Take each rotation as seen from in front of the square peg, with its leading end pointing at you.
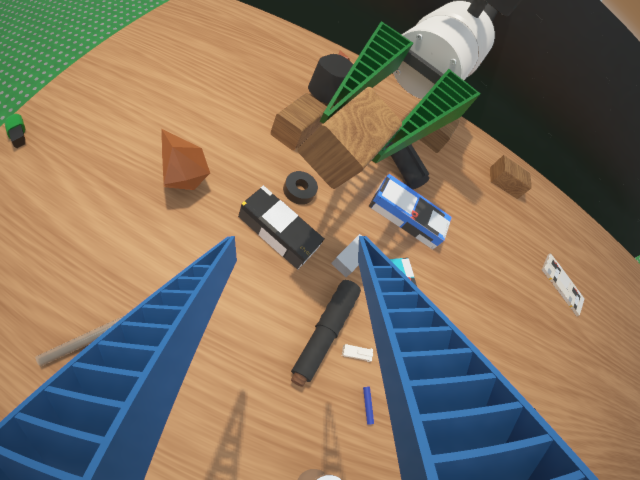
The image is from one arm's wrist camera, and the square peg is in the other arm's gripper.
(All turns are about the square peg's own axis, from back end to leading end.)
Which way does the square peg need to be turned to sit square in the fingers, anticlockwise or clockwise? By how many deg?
anticlockwise, 15°

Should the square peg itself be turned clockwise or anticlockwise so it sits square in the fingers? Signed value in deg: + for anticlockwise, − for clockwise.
15
